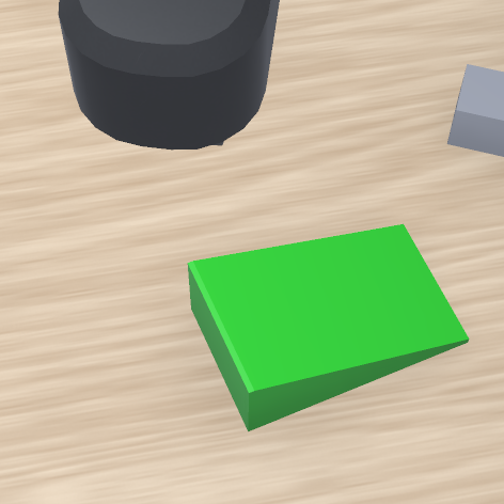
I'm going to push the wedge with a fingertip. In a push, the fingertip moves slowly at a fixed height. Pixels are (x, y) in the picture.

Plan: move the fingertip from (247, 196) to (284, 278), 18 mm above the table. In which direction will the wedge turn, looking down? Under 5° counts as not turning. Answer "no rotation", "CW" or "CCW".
no rotation
